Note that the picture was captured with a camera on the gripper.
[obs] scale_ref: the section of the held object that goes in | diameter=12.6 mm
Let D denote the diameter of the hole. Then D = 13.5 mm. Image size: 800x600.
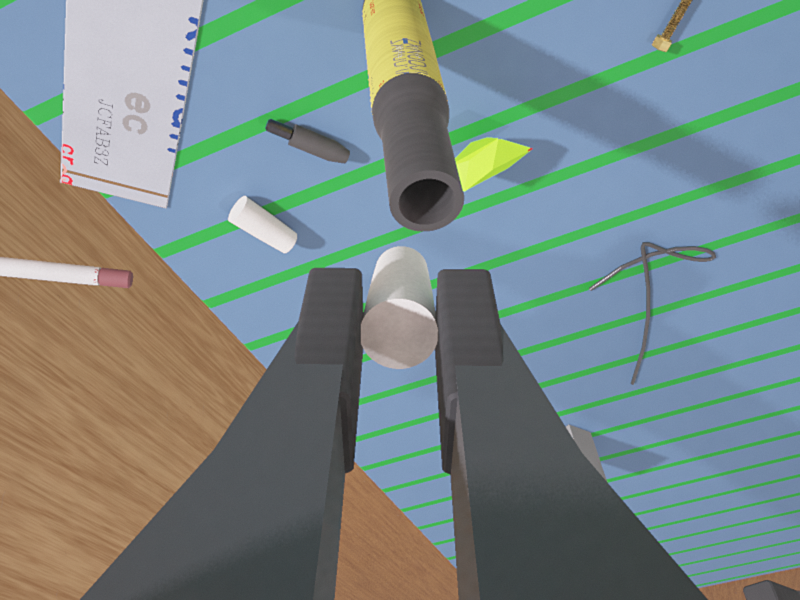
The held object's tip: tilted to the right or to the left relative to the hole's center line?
right
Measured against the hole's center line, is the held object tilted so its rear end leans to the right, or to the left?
left
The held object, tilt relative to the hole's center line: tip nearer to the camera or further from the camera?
further
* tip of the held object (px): (401, 270)
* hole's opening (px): (426, 202)
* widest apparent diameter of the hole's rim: 57 px
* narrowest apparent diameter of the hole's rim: 45 px
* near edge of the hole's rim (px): (423, 179)
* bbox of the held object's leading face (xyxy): [376, 246, 427, 294]
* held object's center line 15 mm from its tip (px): (400, 299)
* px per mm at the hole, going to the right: 4.2
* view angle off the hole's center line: 37.5 degrees
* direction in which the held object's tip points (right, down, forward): [0.02, -0.41, 0.91]
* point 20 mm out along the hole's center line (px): (437, 258)
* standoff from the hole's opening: 22 mm
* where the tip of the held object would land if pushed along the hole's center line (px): (394, 208)
